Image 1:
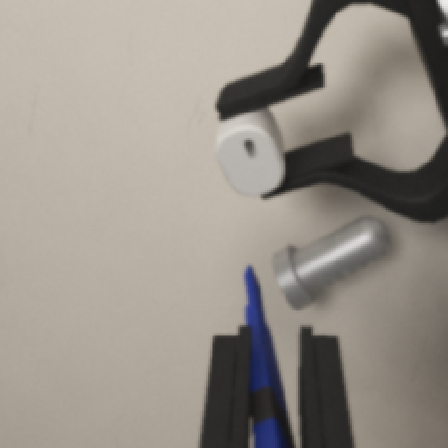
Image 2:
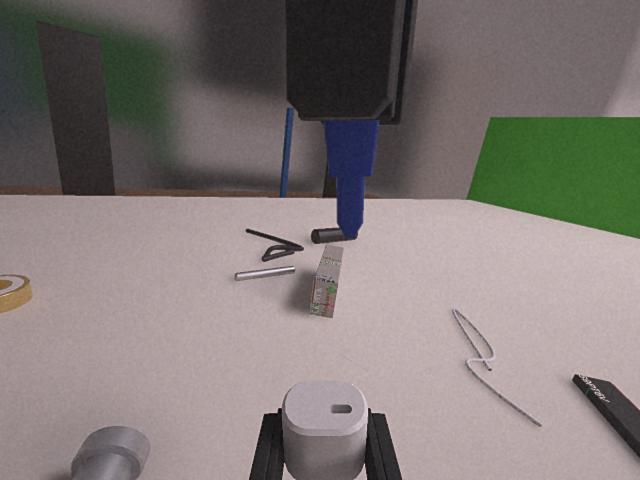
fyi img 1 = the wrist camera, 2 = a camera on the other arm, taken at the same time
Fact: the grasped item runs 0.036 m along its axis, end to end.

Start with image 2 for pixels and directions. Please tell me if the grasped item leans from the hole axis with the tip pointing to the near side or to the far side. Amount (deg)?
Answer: far side, 7°
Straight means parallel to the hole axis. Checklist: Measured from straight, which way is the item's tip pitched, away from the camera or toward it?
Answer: The tip is pitched 7° away from the camera.
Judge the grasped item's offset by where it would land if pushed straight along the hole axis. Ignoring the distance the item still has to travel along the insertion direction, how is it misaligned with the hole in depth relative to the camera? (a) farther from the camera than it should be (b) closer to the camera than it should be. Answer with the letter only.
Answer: b
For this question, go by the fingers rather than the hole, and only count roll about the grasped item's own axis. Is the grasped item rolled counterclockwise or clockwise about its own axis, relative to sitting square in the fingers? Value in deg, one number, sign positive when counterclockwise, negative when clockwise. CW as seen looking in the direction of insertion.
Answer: 21
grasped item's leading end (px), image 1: x=250, y=269
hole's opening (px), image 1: x=250, y=148
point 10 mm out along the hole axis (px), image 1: x=249, y=171
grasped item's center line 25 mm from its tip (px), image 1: x=271, y=407
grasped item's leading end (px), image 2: x=349, y=236
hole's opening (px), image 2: x=340, y=408
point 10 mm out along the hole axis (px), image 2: x=341, y=374
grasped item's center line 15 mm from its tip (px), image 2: x=350, y=149
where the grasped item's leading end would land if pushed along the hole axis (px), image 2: x=343, y=414
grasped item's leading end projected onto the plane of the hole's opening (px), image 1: x=255, y=144
